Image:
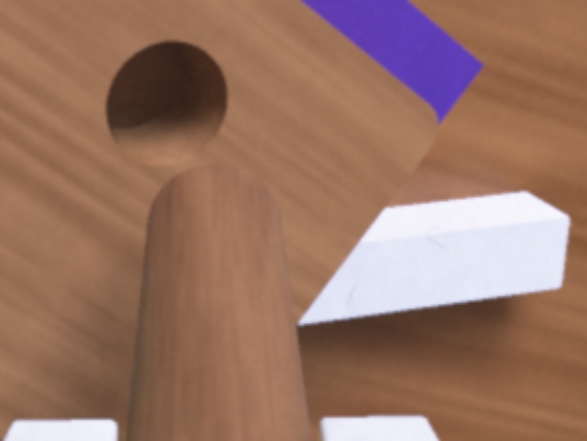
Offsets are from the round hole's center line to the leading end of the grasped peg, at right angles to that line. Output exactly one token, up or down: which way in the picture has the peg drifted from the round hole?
down

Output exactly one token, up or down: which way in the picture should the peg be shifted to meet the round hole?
up

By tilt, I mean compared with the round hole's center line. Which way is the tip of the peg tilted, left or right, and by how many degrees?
Right, 21 degrees
